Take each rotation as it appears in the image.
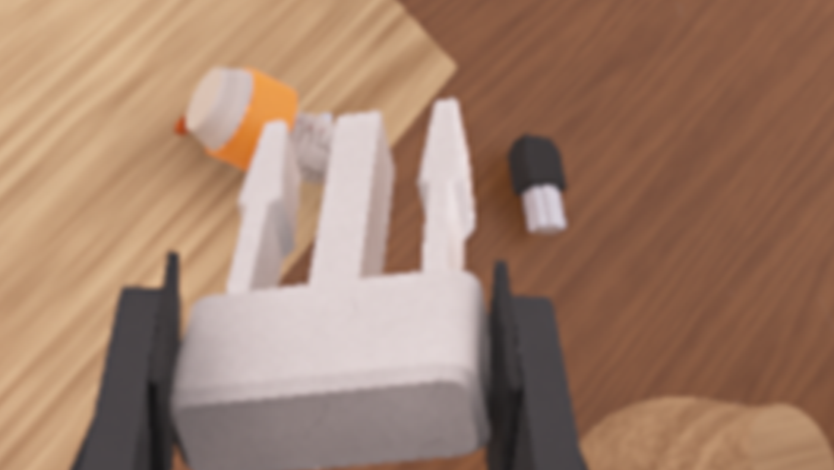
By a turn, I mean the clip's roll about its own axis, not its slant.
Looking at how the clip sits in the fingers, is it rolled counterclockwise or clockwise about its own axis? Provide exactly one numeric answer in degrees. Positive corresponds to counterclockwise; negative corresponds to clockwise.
+14
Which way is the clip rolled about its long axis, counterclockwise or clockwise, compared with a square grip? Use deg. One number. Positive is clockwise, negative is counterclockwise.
-14
